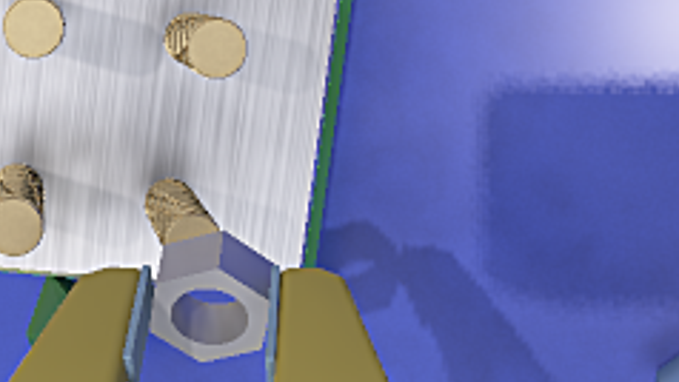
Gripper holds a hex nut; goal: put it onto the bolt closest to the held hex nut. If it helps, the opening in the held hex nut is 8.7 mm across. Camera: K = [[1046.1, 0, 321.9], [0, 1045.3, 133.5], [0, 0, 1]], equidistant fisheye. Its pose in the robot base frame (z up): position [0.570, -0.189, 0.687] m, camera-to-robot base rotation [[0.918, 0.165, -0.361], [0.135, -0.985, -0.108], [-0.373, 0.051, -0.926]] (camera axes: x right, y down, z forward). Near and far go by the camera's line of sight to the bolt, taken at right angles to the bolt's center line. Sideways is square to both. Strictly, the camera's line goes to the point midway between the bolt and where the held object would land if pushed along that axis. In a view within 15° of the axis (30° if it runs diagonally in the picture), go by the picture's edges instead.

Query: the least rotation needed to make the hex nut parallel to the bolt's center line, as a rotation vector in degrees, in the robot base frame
[-22, 11, 17]

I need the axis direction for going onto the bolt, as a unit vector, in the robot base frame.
[-0.61, 0.00, -0.79]

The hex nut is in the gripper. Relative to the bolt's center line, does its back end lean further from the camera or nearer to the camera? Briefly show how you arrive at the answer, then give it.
Leading end at [214, 276]
10 mm back along its center line: [206, 338]
If it were straight, that would be at [230, 302]
The difference has a component of 22.6 px further from the camera
At about 8.75 px/mm, that's 22.6 / 8.75 = 2.6 mm
Its back end leans asin(2.6 / 10) = 15° that way, so its leading end points nearer to the camera
=> further
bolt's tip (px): [193, 243]
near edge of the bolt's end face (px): [179, 218]
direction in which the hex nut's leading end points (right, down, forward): [0.01, -0.56, 0.83]
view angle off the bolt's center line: 16°
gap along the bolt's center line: 15.5 mm
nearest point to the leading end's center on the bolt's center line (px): [213, 276]
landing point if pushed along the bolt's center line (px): [194, 244]
